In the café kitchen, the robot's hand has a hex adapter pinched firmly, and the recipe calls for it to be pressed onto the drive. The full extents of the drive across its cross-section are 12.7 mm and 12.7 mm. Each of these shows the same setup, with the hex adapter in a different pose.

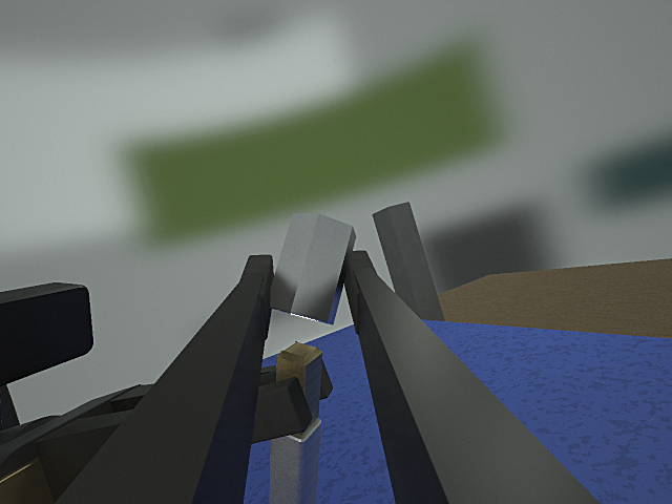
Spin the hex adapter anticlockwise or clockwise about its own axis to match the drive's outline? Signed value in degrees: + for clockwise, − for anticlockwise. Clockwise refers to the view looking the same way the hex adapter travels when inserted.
14.1
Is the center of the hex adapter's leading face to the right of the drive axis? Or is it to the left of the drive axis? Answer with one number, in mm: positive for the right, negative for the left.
-0.6
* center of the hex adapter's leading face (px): [300, 316]

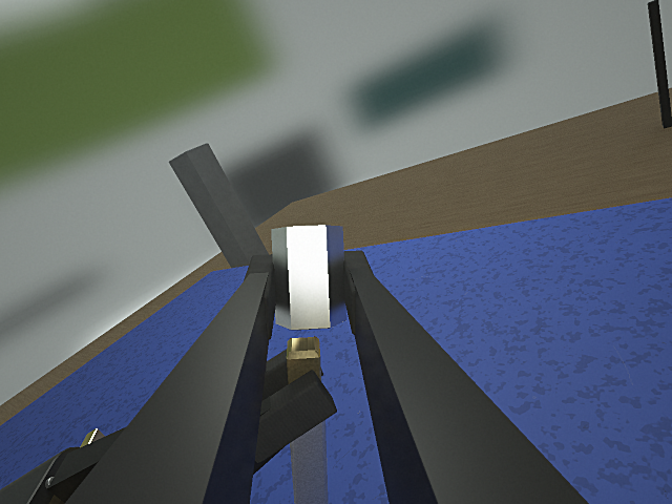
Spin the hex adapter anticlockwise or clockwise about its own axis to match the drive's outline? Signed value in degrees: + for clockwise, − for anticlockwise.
28.4
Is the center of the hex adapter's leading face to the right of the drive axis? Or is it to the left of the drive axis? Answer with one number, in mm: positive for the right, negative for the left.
3.5
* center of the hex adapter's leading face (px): [311, 322]

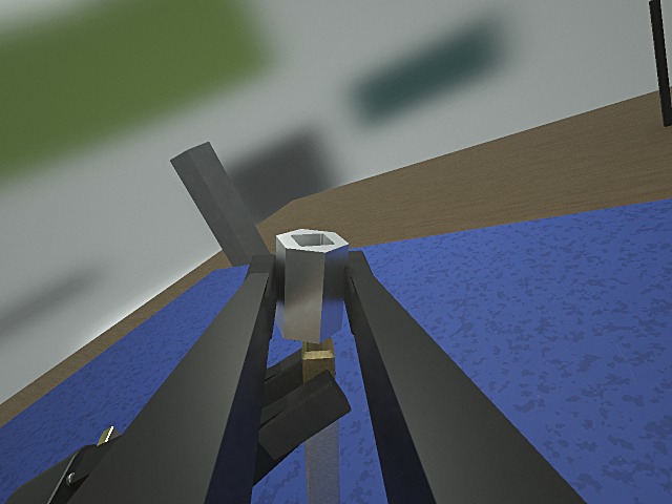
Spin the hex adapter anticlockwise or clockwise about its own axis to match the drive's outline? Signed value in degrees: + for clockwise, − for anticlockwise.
17.4
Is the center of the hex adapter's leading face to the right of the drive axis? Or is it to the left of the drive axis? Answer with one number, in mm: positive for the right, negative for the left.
-3.6
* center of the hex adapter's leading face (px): [307, 325]

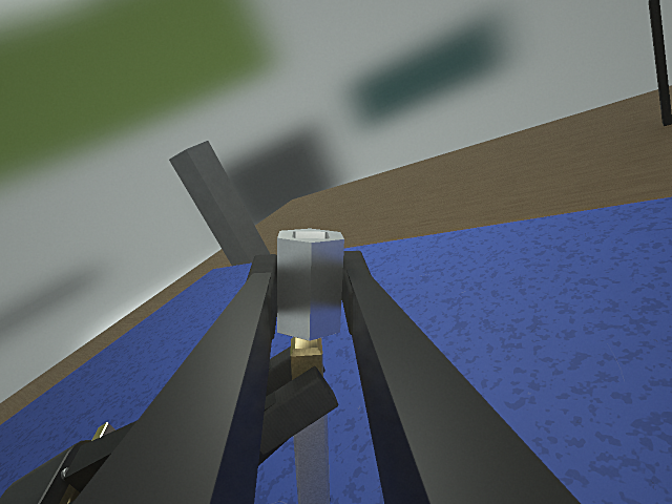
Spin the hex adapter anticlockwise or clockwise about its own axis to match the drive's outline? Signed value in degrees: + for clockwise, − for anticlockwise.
0.0
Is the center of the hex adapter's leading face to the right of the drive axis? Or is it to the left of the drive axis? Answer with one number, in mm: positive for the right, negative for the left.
1.3
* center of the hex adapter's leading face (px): [308, 325]

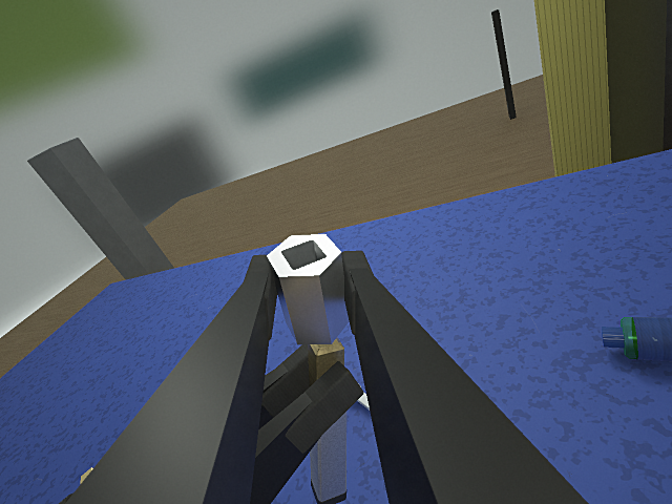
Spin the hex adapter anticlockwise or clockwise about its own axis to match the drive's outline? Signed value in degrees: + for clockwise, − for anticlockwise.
3.9
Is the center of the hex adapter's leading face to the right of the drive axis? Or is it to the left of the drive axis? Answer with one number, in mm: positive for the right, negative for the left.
-3.2
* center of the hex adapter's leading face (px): [317, 322]

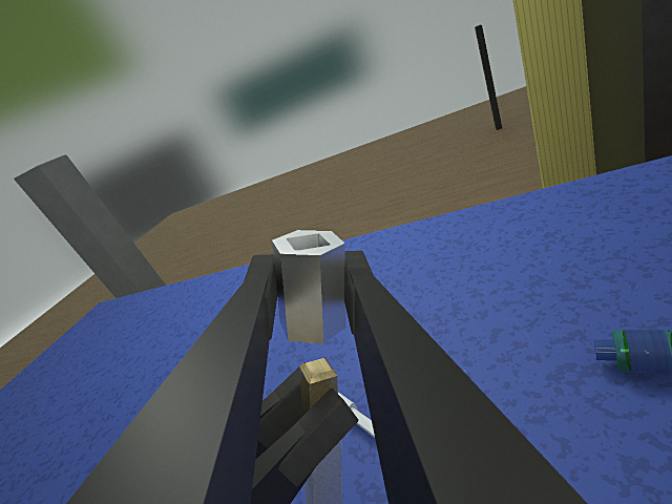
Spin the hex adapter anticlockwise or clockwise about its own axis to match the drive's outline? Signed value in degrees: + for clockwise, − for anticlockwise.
-2.1
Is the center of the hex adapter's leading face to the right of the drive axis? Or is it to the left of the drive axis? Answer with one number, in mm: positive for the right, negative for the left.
-1.5
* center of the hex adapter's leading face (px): [312, 325]

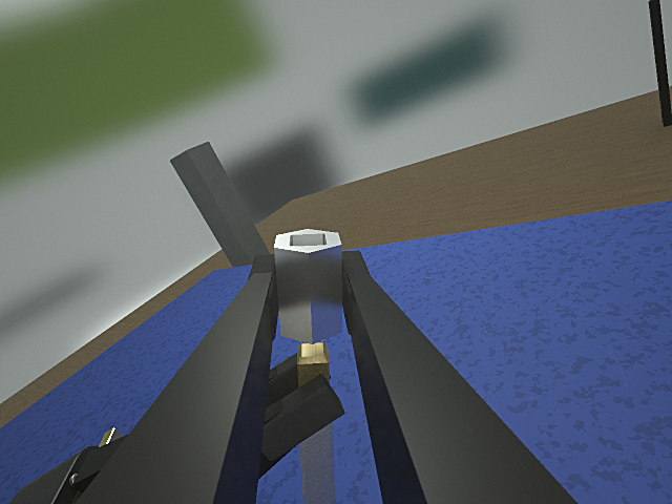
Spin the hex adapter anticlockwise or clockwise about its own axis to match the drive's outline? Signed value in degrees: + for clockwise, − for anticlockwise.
0.0
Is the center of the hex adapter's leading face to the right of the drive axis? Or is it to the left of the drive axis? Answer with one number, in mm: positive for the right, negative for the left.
0.0
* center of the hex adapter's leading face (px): [311, 325]

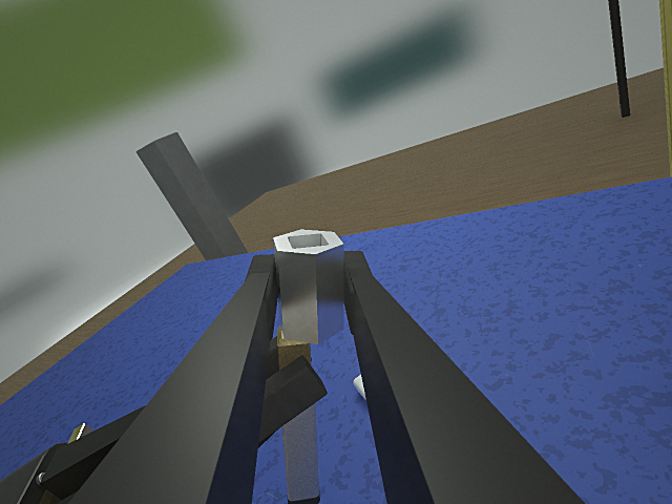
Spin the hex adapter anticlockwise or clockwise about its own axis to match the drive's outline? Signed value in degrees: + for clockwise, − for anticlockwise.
5.9
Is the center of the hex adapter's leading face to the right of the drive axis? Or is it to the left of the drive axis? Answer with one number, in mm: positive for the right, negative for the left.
7.3
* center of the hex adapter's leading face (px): [311, 325]
